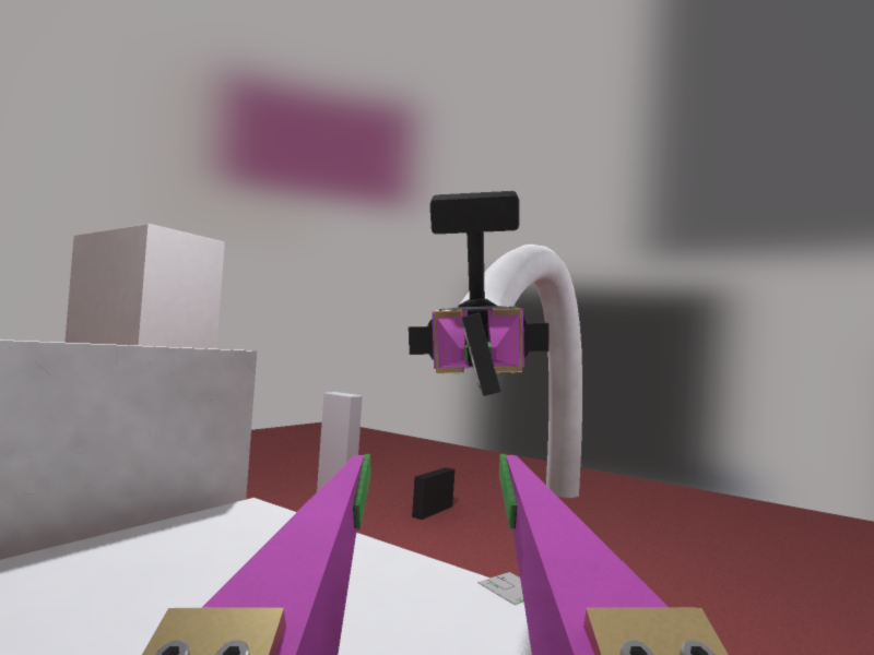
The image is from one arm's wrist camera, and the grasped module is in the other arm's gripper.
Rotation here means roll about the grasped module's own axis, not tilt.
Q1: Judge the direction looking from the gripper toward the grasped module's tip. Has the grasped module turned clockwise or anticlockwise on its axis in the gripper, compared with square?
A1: clockwise

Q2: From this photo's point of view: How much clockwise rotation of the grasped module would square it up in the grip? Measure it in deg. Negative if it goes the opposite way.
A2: 14
